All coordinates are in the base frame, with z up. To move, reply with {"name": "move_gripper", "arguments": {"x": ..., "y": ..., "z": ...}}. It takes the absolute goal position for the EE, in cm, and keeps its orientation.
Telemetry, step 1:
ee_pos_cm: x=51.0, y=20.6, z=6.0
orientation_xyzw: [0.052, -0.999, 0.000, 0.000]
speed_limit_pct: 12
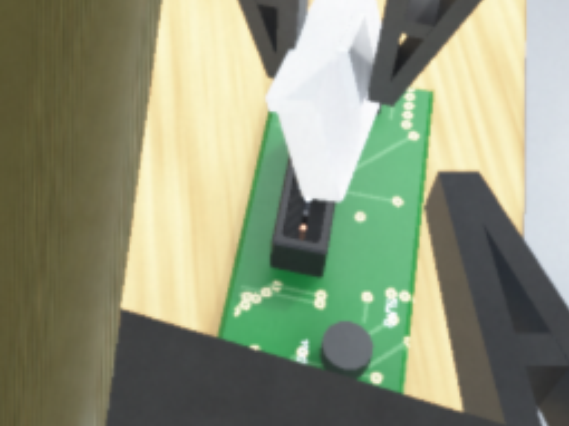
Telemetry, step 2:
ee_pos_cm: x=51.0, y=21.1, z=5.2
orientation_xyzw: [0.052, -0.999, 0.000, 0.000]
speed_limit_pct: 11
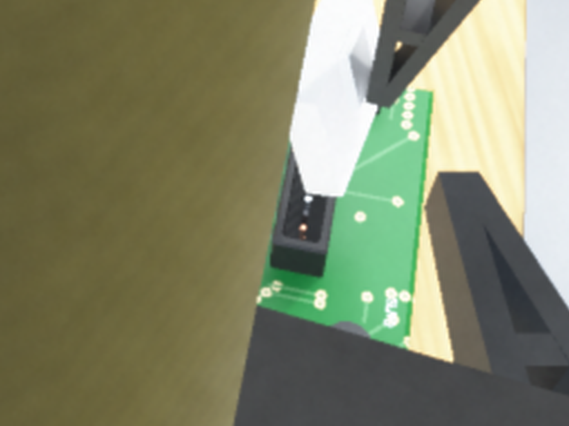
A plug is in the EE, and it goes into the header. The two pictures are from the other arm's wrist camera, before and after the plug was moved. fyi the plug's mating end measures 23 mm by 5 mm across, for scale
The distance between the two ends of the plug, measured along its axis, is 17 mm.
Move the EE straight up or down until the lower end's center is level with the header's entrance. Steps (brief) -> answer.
Now at x=51.0, y=21.1, z=5.2
Move by x=0.0, y=0.0, z=-1.8
x: 51.0 + 0.0 = 51.0
y: 21.1 + 0.0 = 21.1
z: 5.2 - 1.8 = 3.4
=> {"name": "move_gripper", "arguments": {"x": 51.0, "y": 21.1, "z": 3.4}}
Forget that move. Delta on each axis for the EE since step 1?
x=0.0, y=0.5, z=-0.8
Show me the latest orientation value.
[0.052, -0.999, 0.000, 0.000]
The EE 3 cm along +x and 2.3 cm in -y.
{"name": "move_gripper", "arguments": {"x": 54.0, "y": 18.8, "z": 5.2}}
